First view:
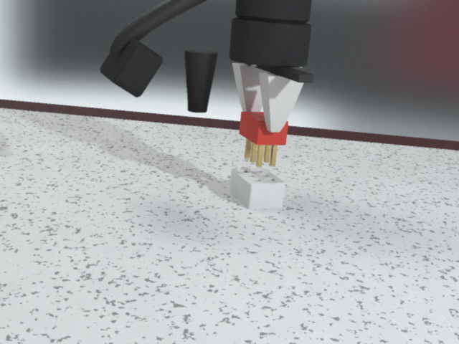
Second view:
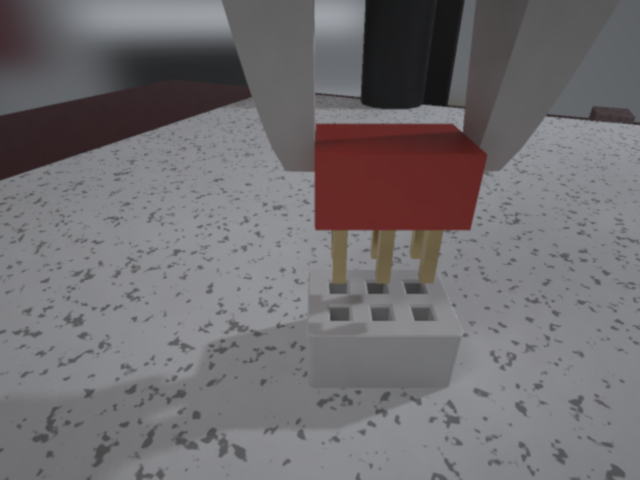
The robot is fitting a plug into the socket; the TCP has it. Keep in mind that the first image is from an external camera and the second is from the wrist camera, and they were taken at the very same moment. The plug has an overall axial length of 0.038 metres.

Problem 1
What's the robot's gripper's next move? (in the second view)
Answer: It's lined up and straight, so slide it straight in.

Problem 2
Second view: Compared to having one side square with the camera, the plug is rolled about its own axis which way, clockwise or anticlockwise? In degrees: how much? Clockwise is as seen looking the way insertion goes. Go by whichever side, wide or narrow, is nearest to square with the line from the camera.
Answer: 10° anticlockwise
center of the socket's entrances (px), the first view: x=257, y=175
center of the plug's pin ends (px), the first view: x=259, y=162
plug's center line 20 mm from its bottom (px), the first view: x=261, y=138
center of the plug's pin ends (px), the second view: x=379, y=266
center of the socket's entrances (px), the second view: x=378, y=298
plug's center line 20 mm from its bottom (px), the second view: x=385, y=204
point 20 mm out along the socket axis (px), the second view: x=384, y=242
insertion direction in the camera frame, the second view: [0.00, 0.86, 0.52]
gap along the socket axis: 11 mm
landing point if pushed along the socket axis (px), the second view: x=376, y=297
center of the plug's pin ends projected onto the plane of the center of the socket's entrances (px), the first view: x=258, y=175

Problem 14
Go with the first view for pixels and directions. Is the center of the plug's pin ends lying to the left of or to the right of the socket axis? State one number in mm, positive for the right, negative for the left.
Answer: 0
